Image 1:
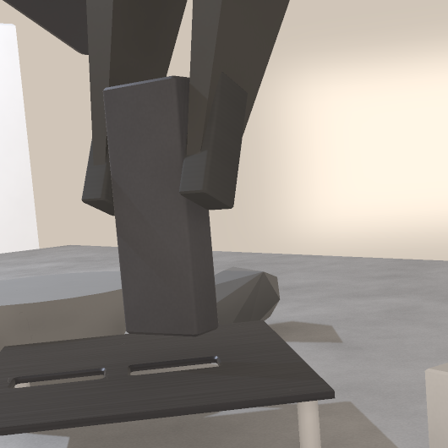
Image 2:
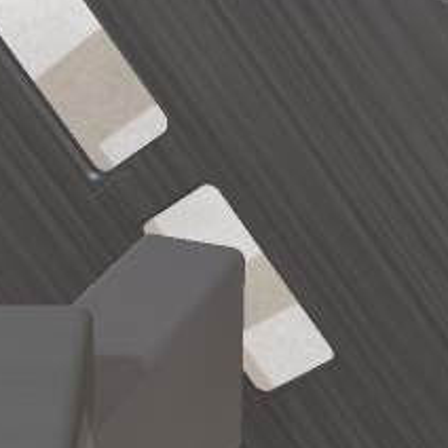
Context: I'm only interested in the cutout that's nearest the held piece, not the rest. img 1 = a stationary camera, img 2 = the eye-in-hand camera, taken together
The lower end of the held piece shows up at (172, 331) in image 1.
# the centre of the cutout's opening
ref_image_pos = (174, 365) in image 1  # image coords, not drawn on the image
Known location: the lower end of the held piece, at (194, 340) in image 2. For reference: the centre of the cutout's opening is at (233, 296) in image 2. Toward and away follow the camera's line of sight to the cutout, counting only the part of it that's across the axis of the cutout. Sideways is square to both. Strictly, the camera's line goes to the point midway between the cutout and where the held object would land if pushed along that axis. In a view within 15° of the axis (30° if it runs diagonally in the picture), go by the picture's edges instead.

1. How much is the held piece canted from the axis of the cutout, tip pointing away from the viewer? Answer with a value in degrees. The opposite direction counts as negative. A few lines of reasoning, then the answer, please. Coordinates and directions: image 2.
If it were straight, the held piece would be seen about 36° from end-on
It's seen about 36° from end-on
Its rear end leans 36 - 36 = 0°
Answer: 0
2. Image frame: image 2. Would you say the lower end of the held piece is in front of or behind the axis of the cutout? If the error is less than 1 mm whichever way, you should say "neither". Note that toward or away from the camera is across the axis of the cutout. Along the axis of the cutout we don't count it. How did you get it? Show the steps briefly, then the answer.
Image 2: tip at (194, 340), cutout at (233, 296)
Image 1: tip at (172, 331), cutout at (174, 365)
Let g be the gap along the axis, d the offset away from image 2's camera, and s the offset to the right in image 2
s ≈ -0.2 mm
In image 2 it looks 6.6 mm out along the axis: 0.54 g + 0.84 d = 6.6
In image 1 it looks 9.5 mm out along the axis: 0.97 g - 0.21 d + 0.08 s = 9.5
Solving: g = 10.1 mm, d = 1.4 mm
Answer: behind
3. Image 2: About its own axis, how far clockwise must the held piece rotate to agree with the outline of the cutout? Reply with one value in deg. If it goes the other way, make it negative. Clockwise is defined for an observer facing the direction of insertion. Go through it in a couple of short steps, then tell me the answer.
Across its tip, its midline runs from (151, 332) to (238, 349)
Matched to the cutout, that would run from (161, 359) to (229, 321)
So it's rolled about 39° clockwise
Answer: -39
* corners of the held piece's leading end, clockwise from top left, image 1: (128, 333), (150, 326), (217, 329), (196, 336)
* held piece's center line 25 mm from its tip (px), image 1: (164, 243)
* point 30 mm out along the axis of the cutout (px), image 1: (165, 260)
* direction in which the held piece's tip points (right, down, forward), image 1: [0.08, 0.99, 0.10]
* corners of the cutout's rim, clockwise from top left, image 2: (132, 232), (209, 182), (336, 361), (256, 402)
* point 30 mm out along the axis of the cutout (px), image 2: (127, 426)
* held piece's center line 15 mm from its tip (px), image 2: (139, 408)
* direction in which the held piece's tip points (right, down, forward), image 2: [0.37, -0.44, 0.82]
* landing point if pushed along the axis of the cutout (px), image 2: (226, 301)
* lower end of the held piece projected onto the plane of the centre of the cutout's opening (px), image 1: (175, 366)
